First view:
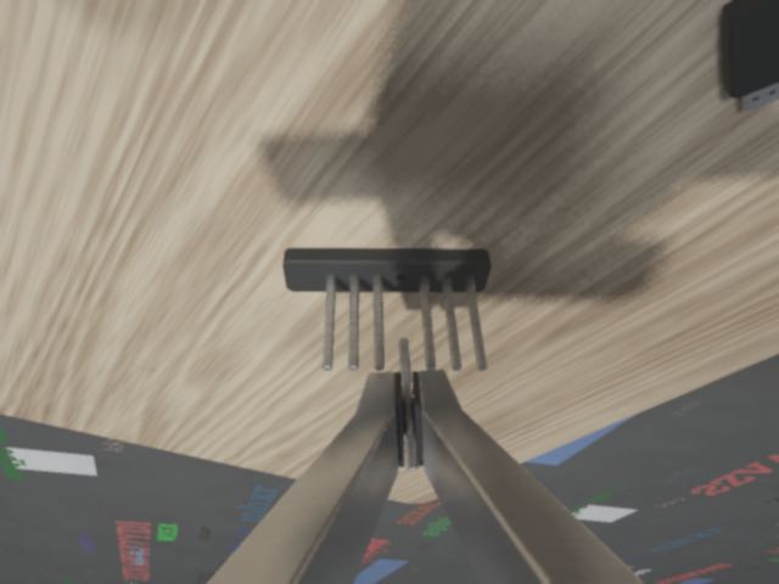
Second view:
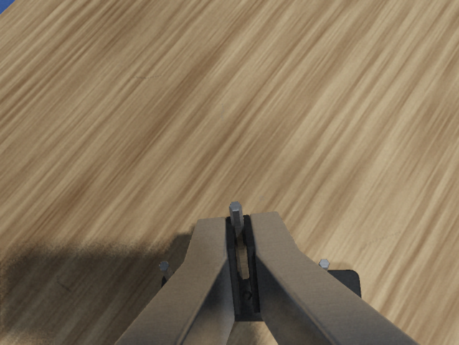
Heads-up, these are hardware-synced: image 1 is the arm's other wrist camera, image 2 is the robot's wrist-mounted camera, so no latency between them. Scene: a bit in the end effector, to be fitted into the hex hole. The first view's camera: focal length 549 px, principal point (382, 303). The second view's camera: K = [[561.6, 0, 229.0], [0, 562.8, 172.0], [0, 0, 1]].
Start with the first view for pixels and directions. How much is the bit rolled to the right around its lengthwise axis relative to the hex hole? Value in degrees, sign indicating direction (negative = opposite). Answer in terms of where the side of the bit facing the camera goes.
-5
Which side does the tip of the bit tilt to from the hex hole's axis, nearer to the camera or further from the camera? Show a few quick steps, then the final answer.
If it were straight, the bit would be seen about 56° from end-on
It's seen about 66° from end-on
Its back end leans 66 - 56 = 10° further from the camera, so its tip points nearer to the camera
Final answer: nearer
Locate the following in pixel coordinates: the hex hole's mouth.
(400, 277)
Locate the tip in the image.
(403, 339)
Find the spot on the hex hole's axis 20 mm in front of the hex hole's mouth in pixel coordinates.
(403, 326)
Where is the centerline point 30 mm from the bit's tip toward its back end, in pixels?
(410, 437)
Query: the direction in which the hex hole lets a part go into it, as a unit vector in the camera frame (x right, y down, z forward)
[-0.02, -0.79, 0.61]
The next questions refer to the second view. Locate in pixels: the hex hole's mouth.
(247, 295)
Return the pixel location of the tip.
(245, 274)
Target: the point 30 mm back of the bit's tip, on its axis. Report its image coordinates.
(237, 224)
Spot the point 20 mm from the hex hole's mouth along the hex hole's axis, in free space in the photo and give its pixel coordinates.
(245, 279)
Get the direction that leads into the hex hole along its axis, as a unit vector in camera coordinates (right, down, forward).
[0.06, 0.44, 0.89]
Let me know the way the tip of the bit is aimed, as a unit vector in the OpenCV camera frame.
[0.09, 0.58, 0.81]
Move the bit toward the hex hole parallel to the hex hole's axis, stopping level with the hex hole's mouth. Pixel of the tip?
(247, 295)
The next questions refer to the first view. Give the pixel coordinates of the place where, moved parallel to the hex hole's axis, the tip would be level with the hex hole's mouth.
(400, 277)
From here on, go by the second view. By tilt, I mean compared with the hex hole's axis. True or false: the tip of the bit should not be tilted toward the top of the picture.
False
